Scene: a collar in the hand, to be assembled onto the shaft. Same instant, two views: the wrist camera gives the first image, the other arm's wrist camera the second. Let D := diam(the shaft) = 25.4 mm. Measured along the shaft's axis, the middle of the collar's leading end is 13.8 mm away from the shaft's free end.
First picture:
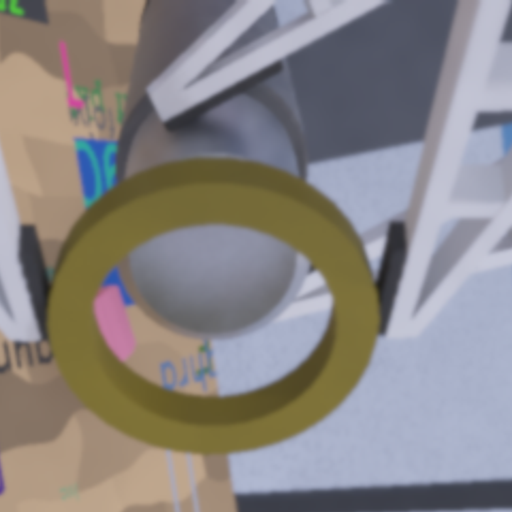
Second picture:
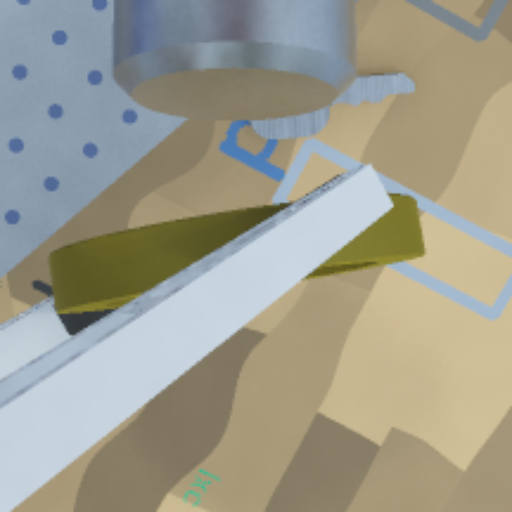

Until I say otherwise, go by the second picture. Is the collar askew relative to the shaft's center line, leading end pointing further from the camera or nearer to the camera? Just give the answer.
nearer

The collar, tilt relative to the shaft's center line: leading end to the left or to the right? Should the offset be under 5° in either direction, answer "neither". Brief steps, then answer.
Leading end at (232, 228)
10 mm back along its center line: (247, 325)
If it were straight, that would be at (232, 326)
The difference has a component of 15.5 px to the right
At about 9.98 px/mm, that's 15.5 / 9.98 = 1.6 mm
Its tail end leans asin(1.6 / 10) = 9° that way, so its leading end points to the left
Answer: left

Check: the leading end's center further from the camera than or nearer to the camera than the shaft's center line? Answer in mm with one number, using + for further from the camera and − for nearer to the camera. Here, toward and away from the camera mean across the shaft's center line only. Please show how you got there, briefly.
The second picture: leading end at (232, 228), shaft at (234, 96)
The first picture: leading end at (213, 303), shaft at (213, 258)
Let g be the gap along the axis, d the offset away from the second picture's camera, and s the offset to the right in the second picture
s ≈ -0.2 mm
In the second picture it looks 13.4 mm out along the axis: 0.97 g + 0.26 d = 13.4
In the first picture it looks -0.1 mm across the axis (right is positive): -0.91 d + 0.41 s = -0.1
Solving: g = 13.8 mm, d = 0.0 mm
Answer: 0.0
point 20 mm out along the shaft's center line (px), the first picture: (214, 329)
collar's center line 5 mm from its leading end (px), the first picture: (213, 329)
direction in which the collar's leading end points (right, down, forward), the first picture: [-0.02, -0.72, 0.70]
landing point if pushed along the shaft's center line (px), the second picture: (232, 96)
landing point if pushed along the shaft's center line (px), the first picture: (212, 256)
